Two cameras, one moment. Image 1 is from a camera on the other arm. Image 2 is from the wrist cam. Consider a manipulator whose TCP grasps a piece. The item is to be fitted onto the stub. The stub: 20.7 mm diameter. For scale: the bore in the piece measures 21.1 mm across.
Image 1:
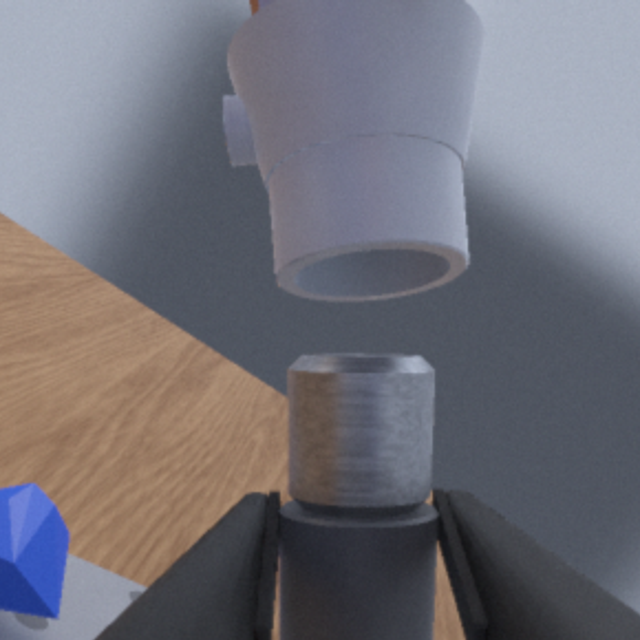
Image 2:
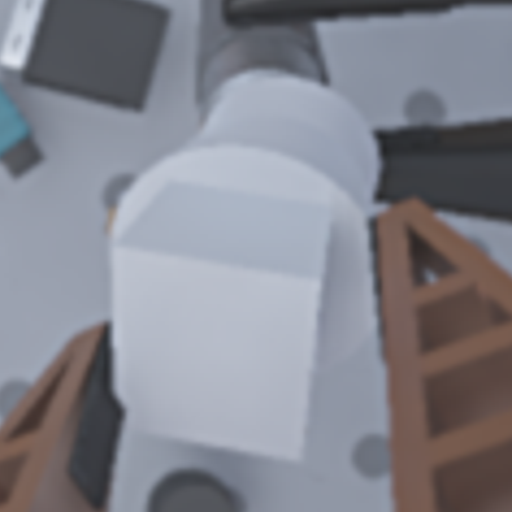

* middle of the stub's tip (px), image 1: [361, 355]
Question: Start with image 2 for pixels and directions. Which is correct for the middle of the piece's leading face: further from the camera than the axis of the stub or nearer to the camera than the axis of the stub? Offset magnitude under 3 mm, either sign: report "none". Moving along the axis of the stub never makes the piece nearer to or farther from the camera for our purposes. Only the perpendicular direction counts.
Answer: none
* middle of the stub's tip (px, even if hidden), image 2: [266, 137]
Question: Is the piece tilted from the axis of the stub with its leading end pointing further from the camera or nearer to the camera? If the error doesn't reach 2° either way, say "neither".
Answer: nearer
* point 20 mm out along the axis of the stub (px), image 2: [271, 192]
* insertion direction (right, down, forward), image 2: [-0.07, -0.48, 0.87]
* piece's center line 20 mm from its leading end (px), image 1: [360, 128]
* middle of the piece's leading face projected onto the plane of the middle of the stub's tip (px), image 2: [285, 131]
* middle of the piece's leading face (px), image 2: [289, 159]
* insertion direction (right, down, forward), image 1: [-0.01, 0.98, 0.22]
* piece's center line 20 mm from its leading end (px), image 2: [261, 230]
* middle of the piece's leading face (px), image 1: [372, 275]
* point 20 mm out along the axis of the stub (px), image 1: [365, 205]
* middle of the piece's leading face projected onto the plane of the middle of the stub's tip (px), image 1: [370, 355]
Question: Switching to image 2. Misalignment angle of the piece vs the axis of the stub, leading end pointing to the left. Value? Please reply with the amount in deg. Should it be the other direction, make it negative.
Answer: -14
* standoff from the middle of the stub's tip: 10.7 mm
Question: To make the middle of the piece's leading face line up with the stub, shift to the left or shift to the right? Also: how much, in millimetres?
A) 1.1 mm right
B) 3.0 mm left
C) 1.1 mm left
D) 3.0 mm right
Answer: B
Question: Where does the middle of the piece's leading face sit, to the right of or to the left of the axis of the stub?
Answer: right
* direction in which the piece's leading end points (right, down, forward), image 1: [0.08, 1.00, -0.02]
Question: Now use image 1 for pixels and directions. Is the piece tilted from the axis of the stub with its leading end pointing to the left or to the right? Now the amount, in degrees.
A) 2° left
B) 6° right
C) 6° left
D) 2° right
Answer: B
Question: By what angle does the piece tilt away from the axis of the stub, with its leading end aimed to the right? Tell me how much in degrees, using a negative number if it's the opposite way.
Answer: +6
